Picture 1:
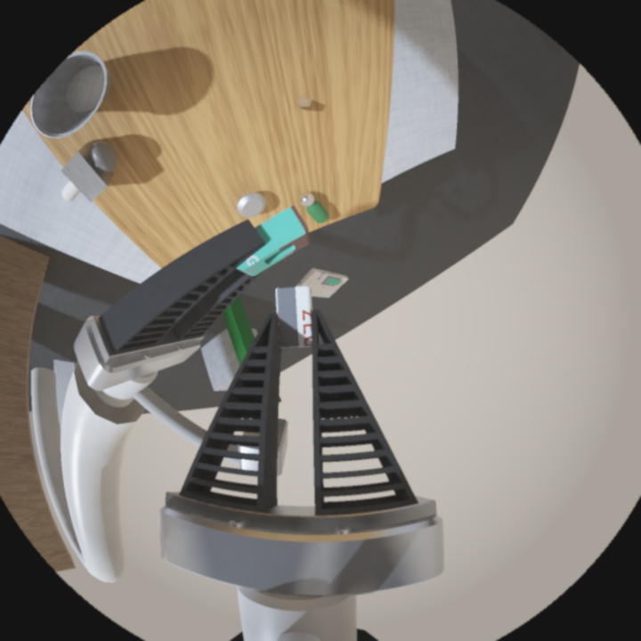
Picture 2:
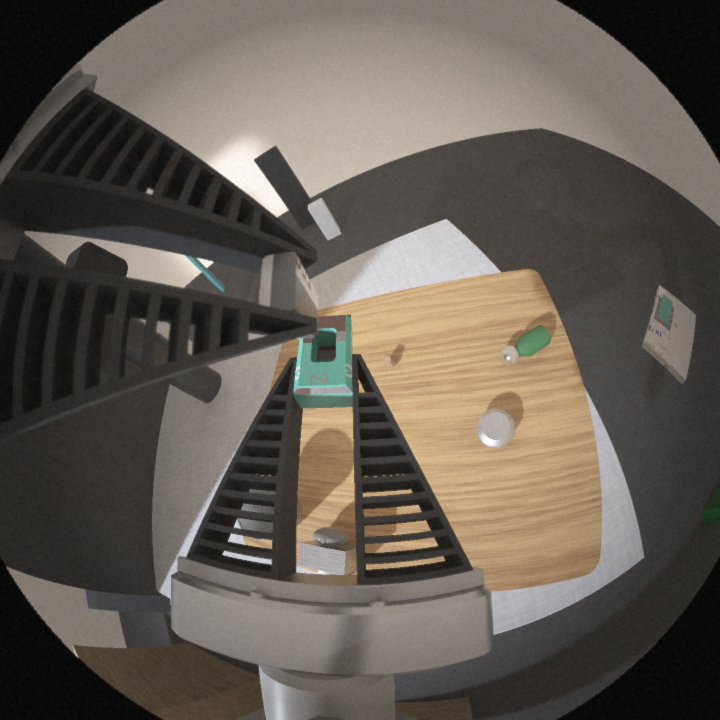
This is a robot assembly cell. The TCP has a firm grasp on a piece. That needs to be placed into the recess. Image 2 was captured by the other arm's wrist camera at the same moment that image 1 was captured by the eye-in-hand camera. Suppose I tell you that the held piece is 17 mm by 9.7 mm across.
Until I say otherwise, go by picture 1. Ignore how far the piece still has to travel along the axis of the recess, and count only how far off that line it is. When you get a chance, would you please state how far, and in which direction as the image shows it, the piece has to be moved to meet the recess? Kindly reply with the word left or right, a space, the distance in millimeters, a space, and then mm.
right 2.2 mm
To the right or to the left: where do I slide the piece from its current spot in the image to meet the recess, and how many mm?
To the right, 2.2 mm
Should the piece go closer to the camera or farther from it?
Farther
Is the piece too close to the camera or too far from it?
Too close
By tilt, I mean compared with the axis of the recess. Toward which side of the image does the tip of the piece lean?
Right
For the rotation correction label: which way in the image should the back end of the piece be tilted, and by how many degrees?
Right, 26°
